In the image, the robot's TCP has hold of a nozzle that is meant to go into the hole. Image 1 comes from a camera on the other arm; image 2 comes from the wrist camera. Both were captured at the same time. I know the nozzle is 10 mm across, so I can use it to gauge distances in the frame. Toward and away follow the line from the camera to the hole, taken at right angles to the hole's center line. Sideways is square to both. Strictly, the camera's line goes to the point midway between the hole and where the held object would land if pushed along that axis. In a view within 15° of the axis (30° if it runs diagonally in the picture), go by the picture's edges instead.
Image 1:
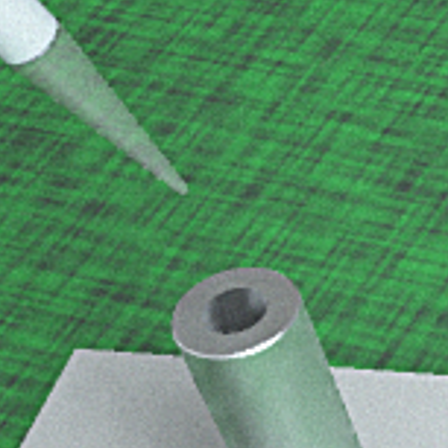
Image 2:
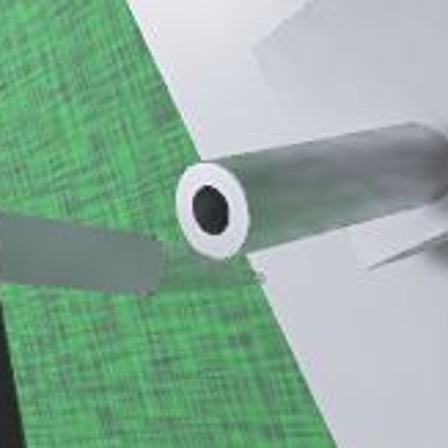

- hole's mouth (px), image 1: (234, 310)
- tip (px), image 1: (183, 190)
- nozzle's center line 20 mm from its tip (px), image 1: (102, 110)
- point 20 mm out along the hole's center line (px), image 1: (193, 216)
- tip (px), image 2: (261, 279)
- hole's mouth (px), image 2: (210, 210)
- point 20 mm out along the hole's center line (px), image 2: (140, 226)
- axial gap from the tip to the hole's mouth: 8.7 mm
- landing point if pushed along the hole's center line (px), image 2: (291, 270)
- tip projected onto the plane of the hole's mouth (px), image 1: (201, 230)
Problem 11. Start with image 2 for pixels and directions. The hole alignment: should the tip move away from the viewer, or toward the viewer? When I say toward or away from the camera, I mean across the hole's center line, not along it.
away
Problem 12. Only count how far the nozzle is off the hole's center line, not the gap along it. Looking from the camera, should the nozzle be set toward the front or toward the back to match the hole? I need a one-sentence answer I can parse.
It should be set toward the back.
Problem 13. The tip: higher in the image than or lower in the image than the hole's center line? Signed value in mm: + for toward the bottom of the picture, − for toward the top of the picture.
15.4
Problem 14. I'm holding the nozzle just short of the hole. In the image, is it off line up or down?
down
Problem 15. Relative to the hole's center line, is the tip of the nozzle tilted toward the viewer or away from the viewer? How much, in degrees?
13° away
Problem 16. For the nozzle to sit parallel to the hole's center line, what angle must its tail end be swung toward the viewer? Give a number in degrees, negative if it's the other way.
-13
